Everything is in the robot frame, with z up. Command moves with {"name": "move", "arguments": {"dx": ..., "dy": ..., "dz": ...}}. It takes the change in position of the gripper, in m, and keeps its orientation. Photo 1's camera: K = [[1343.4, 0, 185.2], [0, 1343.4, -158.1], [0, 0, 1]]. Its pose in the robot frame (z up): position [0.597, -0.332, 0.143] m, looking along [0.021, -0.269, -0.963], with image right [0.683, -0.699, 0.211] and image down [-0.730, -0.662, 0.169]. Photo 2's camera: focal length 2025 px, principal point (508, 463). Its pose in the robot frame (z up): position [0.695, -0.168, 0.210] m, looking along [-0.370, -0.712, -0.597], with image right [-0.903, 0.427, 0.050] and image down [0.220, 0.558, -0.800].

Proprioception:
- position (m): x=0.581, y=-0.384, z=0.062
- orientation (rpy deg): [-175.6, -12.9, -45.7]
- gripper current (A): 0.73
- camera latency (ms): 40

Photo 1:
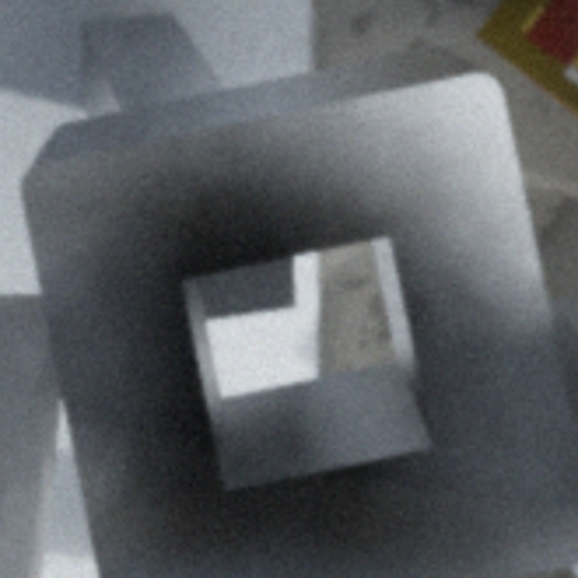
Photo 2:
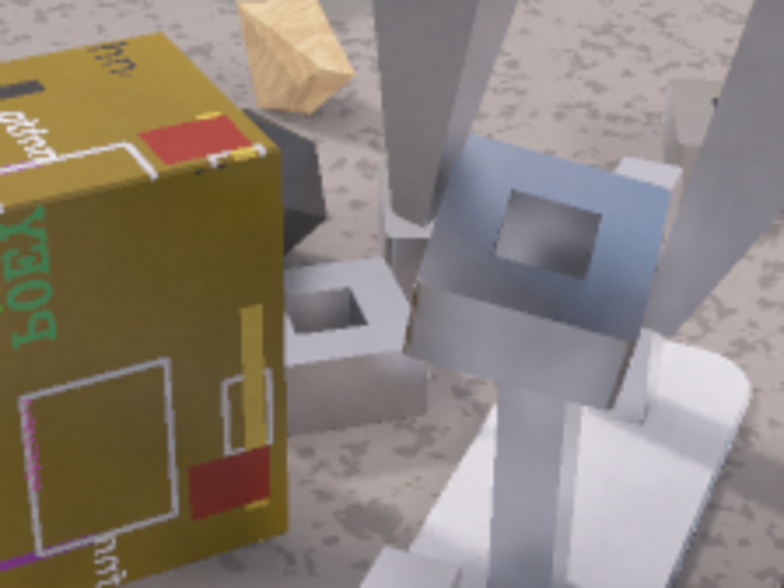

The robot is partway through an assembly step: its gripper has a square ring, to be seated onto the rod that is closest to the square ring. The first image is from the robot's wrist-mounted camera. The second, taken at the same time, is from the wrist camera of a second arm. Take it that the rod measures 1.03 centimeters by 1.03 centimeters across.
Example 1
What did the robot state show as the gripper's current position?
x=0.581, y=-0.384, z=0.062
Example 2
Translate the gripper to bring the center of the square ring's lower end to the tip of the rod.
{"name": "move", "arguments": {"dx": -0.002, "dy": 0.002, "dz": -0.006}}
